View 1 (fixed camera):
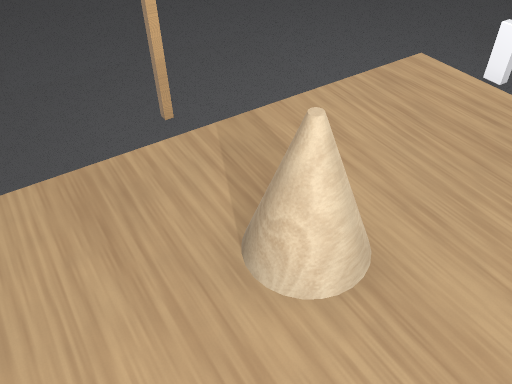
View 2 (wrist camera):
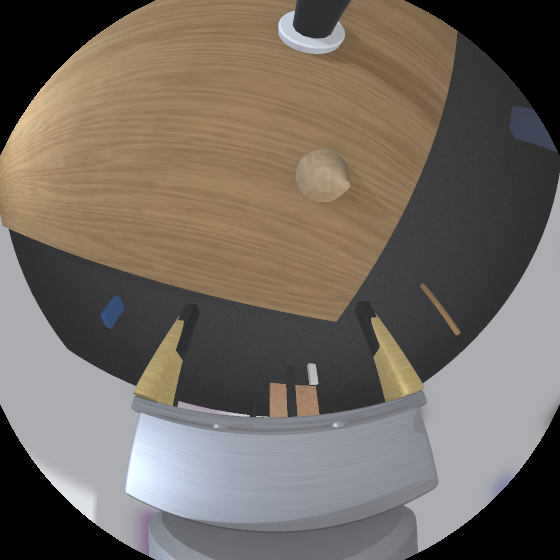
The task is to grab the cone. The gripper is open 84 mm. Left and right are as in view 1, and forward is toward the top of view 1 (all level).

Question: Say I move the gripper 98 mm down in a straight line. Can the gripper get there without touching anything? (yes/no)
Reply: yes
